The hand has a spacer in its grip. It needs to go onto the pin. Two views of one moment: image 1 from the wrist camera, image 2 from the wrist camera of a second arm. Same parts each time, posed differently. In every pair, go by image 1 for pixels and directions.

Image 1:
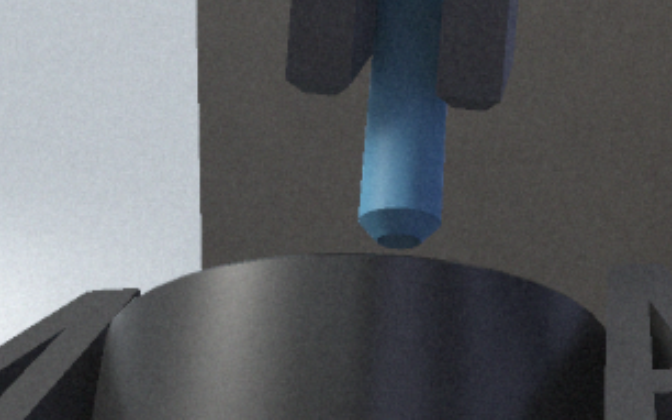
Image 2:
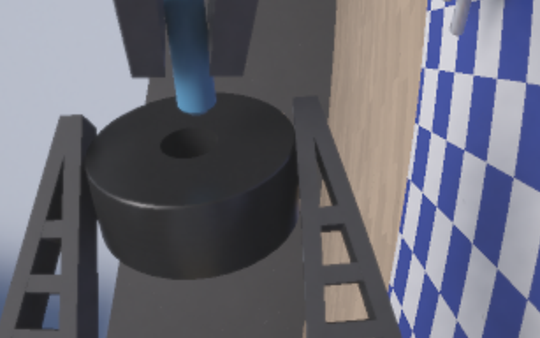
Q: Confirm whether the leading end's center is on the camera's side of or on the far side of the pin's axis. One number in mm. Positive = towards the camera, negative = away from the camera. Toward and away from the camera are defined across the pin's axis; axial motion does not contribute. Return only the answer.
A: -2
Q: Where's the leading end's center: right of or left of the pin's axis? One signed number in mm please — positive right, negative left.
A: -2
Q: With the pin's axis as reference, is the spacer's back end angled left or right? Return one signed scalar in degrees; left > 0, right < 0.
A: -1
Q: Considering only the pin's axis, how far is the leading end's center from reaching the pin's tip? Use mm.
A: 8 mm

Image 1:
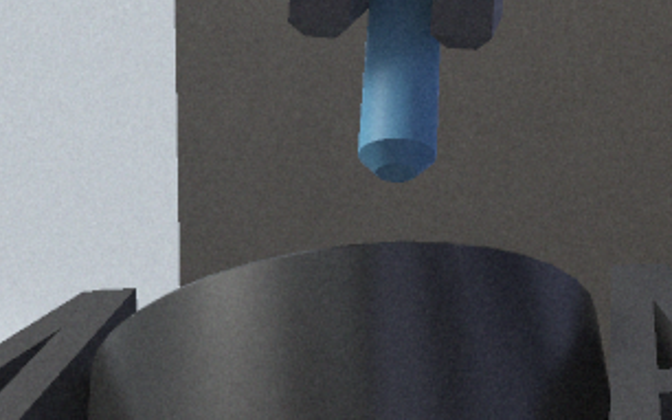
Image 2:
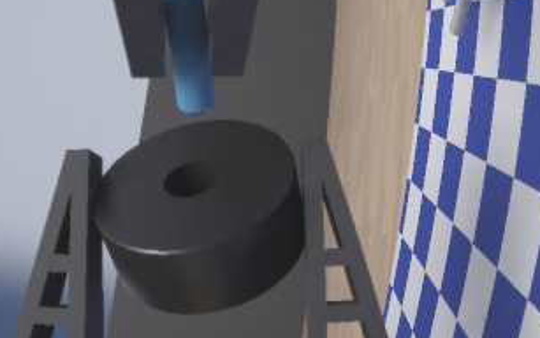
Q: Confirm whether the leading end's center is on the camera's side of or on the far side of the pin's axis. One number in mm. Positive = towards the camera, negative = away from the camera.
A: 0
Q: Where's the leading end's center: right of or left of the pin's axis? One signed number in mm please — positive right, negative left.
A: -3
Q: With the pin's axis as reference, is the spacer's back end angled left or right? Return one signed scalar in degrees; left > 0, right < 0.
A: -8
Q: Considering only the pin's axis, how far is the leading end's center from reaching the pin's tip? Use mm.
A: 15 mm

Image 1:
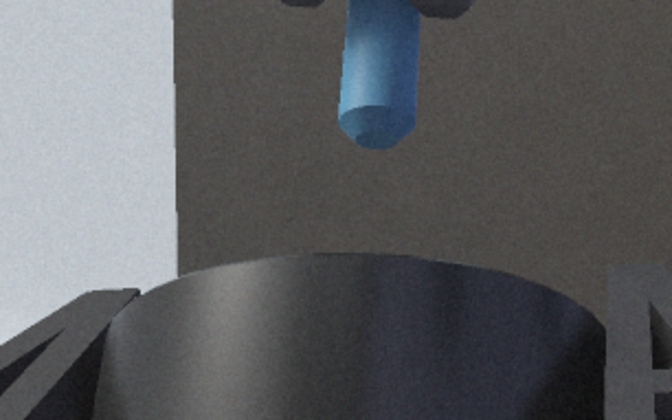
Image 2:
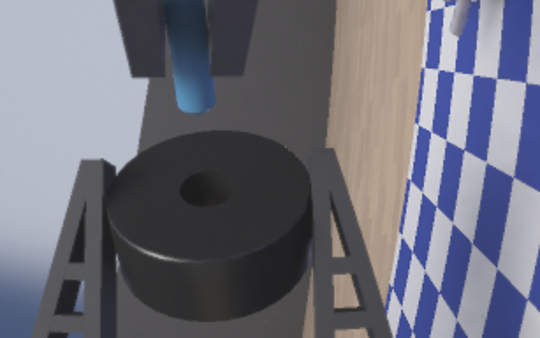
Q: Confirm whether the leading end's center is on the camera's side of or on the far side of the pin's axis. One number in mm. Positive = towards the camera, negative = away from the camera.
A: 0
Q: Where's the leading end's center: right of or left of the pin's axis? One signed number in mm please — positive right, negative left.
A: 0
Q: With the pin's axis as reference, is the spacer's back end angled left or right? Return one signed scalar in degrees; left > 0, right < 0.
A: 0
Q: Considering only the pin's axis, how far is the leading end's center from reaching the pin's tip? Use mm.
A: 18 mm

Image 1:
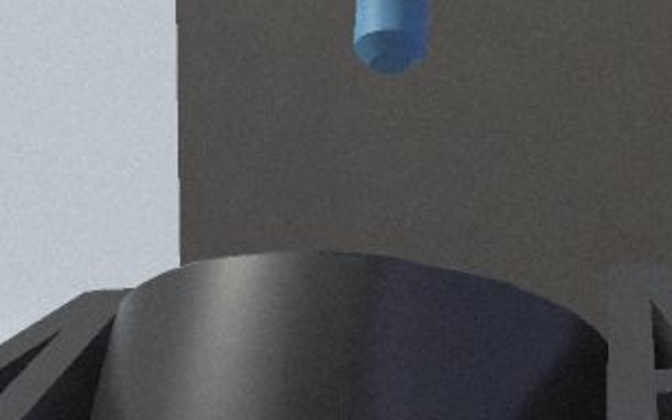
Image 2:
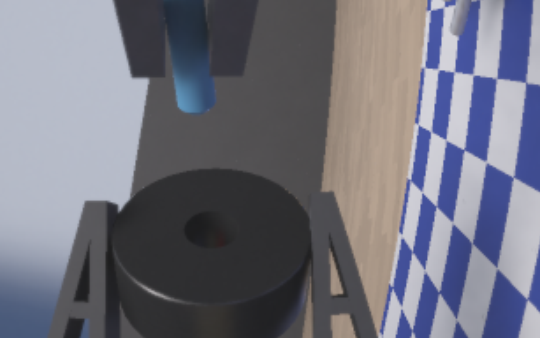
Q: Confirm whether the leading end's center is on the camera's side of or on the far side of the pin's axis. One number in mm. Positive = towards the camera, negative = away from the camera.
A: 2
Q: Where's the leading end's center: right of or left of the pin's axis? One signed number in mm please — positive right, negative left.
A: 0
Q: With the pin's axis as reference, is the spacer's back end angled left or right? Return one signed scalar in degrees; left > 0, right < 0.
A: 4
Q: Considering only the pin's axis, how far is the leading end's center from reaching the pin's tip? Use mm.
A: 26 mm

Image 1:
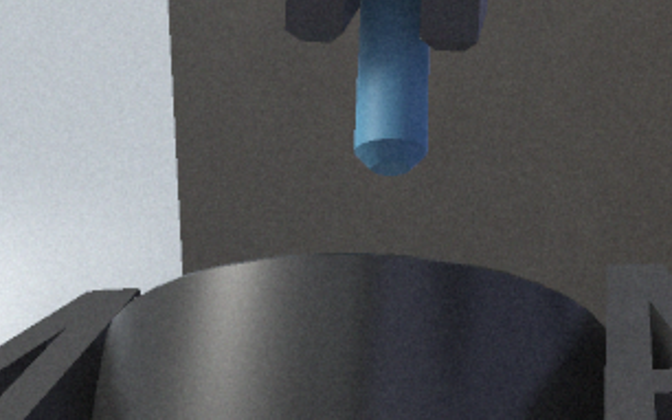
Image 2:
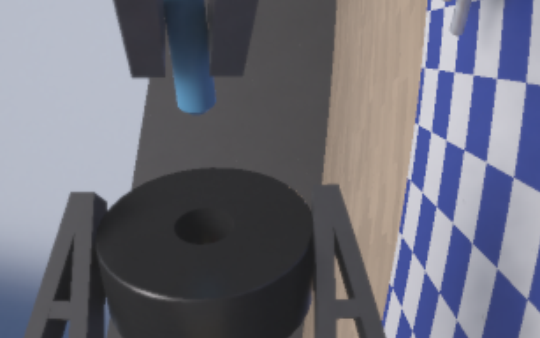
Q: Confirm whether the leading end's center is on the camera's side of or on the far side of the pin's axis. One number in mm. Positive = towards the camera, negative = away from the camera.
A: 10
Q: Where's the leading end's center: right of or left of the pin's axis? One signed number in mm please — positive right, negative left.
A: -2
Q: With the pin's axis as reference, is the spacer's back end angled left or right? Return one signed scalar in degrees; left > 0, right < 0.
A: 2
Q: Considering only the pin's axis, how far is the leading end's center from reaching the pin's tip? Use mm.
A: 18 mm

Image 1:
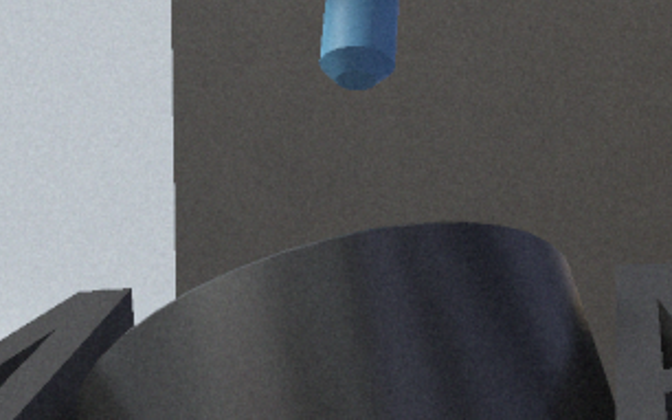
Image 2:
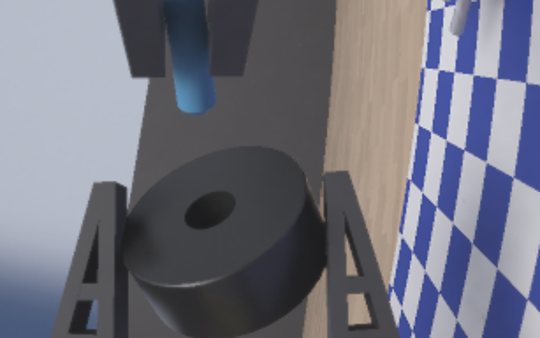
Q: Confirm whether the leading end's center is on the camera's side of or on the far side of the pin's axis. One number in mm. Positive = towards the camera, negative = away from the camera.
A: 0
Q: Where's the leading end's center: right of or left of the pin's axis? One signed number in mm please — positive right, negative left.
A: 0
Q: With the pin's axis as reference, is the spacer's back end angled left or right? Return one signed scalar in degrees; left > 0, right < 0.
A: -16
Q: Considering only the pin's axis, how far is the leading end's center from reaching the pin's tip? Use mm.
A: 23 mm
